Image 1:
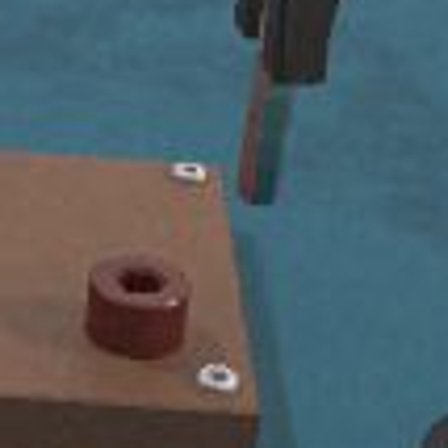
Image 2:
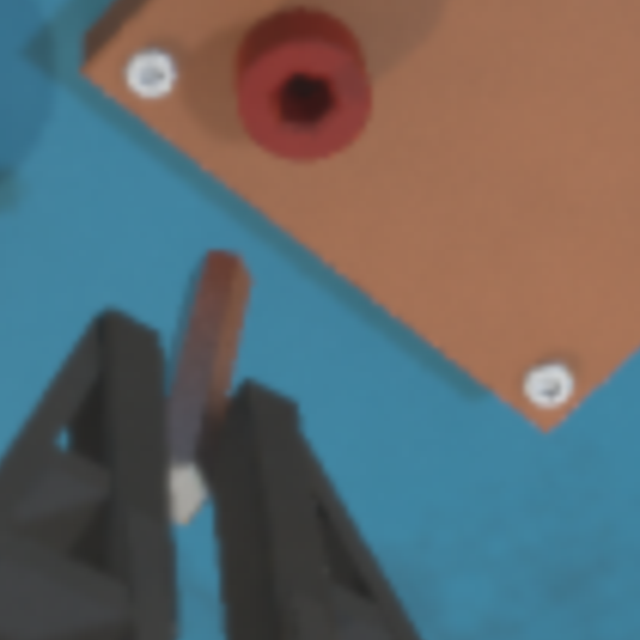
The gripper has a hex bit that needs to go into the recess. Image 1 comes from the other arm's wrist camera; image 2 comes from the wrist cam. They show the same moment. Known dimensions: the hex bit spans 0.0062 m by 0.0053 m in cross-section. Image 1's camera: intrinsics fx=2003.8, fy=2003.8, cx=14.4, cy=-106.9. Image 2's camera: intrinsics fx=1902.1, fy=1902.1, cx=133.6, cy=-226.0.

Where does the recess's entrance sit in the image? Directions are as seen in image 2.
(304, 102)

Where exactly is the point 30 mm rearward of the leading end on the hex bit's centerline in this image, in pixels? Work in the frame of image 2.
(185, 427)

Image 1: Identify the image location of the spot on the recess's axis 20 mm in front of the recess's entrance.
(153, 151)

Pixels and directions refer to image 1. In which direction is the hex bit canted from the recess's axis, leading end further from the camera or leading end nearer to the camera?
Further

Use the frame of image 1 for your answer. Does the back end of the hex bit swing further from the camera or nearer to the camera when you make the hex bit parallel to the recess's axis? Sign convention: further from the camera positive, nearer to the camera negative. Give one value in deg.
10

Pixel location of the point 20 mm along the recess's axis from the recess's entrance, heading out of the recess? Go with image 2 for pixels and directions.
(321, 199)

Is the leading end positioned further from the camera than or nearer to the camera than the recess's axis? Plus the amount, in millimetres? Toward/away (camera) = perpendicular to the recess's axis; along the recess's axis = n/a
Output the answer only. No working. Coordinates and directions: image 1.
Further, 2.7 mm

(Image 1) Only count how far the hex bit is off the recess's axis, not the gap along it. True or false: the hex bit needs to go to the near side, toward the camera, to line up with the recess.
True

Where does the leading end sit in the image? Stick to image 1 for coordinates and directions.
(256, 195)

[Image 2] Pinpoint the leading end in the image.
(221, 274)

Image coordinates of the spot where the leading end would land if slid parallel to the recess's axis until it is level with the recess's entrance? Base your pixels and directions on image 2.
(217, 203)

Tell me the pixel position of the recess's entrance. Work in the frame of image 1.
(140, 279)

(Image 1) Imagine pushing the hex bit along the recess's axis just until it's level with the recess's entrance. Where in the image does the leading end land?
(246, 283)

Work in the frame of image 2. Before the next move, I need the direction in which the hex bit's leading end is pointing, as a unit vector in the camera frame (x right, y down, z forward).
[0.15, -0.17, 0.97]
